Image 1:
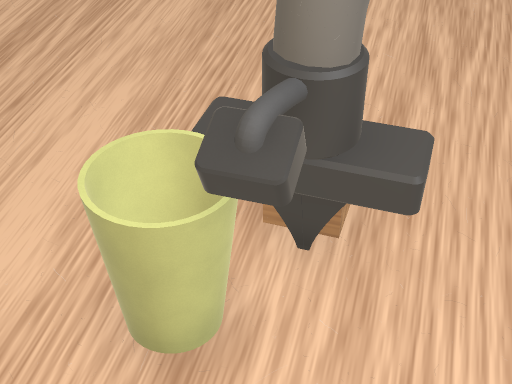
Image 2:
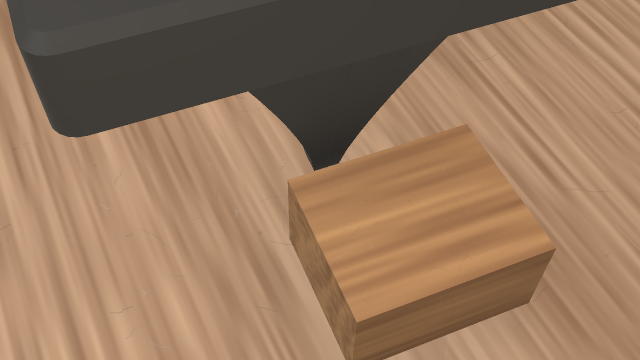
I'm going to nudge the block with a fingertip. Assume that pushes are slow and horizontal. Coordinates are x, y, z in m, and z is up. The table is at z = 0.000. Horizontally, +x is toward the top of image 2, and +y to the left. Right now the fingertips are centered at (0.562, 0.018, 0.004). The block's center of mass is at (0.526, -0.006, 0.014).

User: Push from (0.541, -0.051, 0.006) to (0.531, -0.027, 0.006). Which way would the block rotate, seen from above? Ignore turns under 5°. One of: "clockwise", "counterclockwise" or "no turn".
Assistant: no turn
